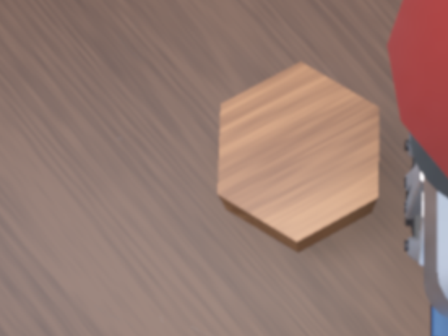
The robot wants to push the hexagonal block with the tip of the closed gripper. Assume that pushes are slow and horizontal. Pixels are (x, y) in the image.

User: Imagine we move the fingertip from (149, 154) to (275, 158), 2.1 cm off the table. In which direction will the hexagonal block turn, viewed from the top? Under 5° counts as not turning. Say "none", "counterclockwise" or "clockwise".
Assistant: none
